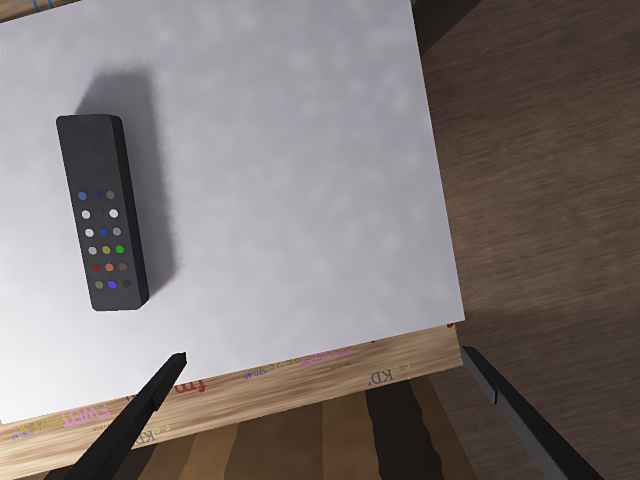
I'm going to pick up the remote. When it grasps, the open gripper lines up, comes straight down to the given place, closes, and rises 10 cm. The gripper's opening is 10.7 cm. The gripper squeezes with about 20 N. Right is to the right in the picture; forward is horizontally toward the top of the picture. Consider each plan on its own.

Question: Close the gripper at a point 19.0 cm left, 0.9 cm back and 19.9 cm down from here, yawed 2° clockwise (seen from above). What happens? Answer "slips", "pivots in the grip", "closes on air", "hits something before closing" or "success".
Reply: success

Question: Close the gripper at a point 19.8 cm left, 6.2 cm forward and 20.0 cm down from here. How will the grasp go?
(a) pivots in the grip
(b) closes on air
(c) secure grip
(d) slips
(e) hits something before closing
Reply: c

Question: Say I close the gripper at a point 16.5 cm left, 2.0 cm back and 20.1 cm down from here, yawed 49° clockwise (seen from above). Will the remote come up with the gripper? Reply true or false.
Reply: false

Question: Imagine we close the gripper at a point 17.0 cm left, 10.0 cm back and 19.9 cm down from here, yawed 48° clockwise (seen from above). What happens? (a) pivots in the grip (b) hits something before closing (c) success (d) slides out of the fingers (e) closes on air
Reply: b

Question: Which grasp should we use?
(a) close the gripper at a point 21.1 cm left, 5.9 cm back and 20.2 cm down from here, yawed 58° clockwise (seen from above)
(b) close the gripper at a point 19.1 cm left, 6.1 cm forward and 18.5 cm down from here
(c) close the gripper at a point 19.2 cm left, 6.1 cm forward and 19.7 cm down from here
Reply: (c)

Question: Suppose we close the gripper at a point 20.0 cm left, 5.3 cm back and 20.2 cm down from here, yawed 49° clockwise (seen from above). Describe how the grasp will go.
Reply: It slips out as the fingers close.

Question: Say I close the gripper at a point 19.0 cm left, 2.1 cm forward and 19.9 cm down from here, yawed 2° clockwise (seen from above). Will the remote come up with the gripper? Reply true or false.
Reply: true

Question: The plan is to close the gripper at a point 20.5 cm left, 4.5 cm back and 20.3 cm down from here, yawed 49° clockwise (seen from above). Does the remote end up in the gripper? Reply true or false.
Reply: false
